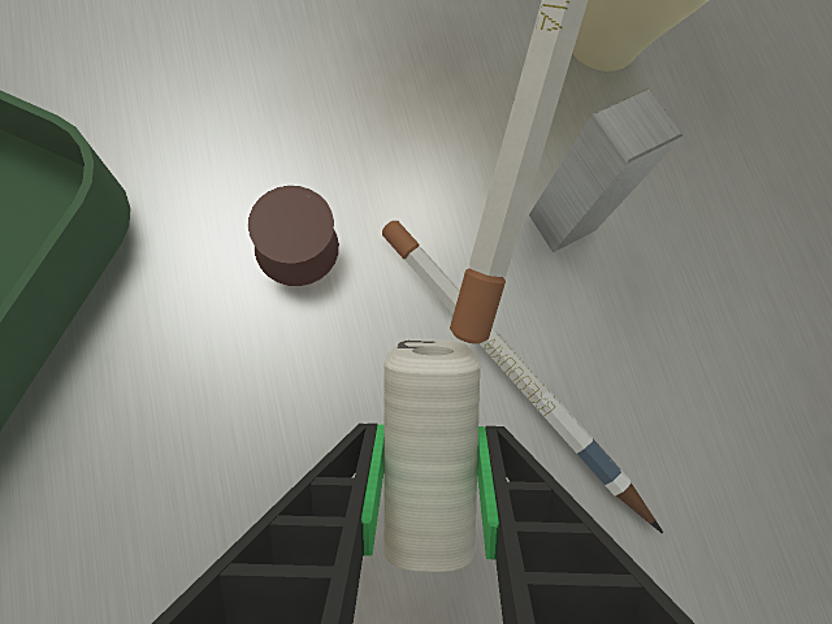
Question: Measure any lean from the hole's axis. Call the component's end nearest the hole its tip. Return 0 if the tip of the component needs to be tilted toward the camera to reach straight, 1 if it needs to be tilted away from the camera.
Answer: 0
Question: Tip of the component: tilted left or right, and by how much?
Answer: Left by 13.4°
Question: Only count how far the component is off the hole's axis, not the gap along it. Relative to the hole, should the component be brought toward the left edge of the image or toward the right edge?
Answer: It should be brought toward the left edge.
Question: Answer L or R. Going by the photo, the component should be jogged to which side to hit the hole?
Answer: L
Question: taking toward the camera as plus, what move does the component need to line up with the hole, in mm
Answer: -2 mm
